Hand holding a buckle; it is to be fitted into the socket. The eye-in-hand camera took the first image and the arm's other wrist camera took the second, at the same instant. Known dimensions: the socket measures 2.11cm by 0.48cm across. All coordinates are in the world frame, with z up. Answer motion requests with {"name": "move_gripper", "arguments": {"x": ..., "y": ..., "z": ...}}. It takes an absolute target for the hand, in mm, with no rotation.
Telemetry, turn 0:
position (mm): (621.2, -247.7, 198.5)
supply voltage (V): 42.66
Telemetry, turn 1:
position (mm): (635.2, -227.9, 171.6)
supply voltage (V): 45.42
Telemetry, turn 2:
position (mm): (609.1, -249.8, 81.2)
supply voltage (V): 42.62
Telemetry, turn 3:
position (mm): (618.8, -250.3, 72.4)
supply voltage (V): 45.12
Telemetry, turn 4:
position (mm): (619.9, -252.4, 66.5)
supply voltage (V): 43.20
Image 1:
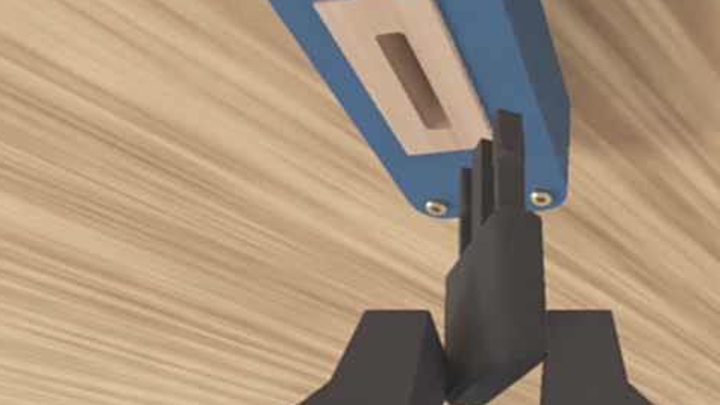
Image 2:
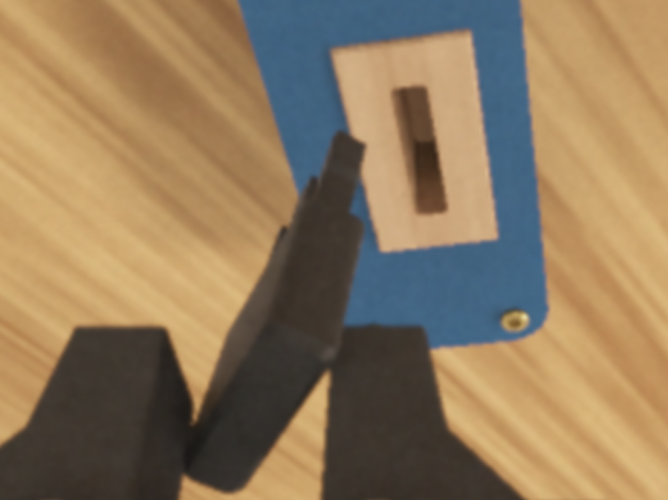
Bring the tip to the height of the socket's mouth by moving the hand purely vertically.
{"name": "move_gripper", "arguments": {"x": 619.9, "y": -252.4, "z": 55.8}}
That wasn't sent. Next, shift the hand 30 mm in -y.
{"name": "move_gripper", "arguments": {"x": 619.9, "y": -282.4, "z": 66.5}}
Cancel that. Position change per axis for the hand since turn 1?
(-15.3, -24.5, -105.1)
